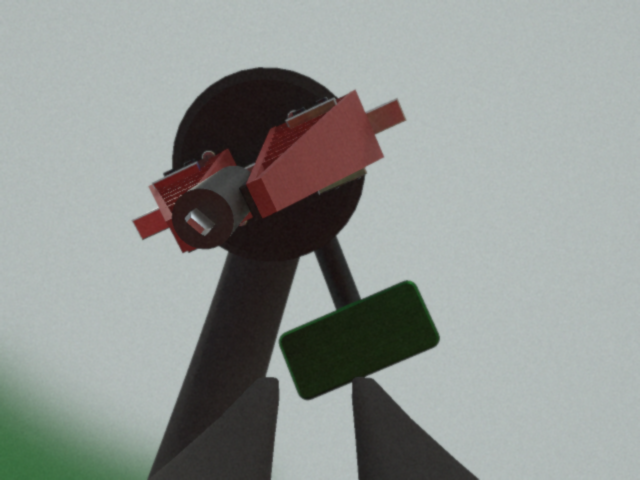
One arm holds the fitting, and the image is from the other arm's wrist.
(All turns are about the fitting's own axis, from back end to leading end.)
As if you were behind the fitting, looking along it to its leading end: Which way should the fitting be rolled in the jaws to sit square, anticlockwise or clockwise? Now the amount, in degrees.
24° anticlockwise
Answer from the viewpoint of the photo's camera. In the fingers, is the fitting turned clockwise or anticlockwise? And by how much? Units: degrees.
24° anticlockwise
